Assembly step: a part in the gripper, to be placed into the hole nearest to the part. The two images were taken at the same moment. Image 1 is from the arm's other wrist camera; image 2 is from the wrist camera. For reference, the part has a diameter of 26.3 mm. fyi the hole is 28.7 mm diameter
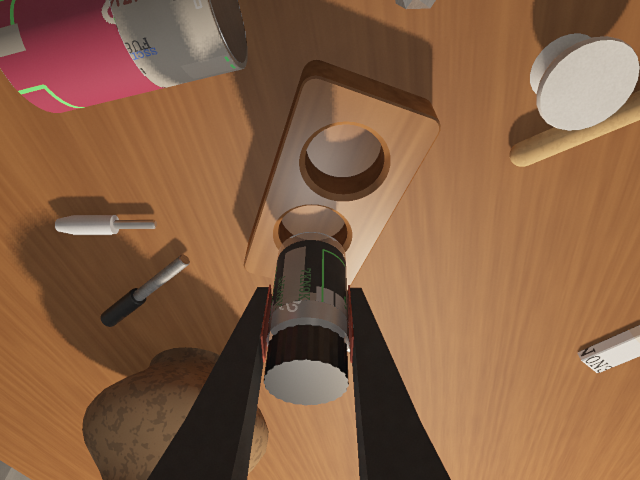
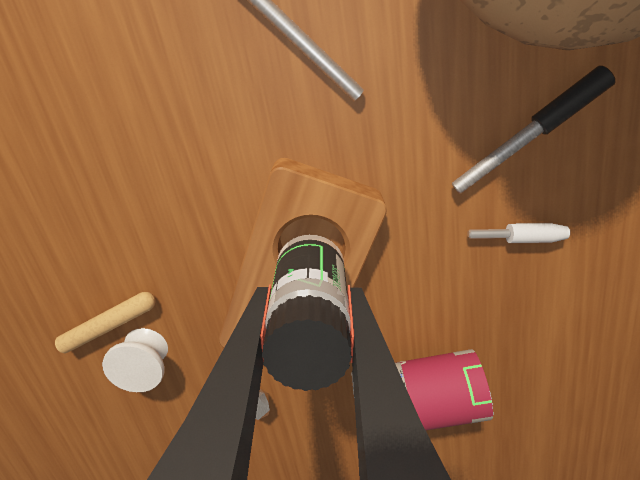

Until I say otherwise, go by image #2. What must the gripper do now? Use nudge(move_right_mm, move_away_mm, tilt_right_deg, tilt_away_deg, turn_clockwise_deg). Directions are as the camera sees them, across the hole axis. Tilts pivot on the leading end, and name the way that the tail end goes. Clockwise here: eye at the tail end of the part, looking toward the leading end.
nudge(0.0, 0.0, 0, 0, 0)
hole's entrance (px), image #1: (312,236)
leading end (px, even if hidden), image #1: (312,254)
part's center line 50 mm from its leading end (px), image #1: (306,367)
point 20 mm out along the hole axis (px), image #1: (311,271)
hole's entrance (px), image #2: (311,251)
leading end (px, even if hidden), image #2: (310,262)
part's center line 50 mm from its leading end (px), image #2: (307,343)
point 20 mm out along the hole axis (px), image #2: (310,274)
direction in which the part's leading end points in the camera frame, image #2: [0.00, -0.42, 0.91]
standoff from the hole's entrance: 11 mm
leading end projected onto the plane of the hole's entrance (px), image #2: (311,250)
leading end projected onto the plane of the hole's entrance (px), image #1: (312,236)
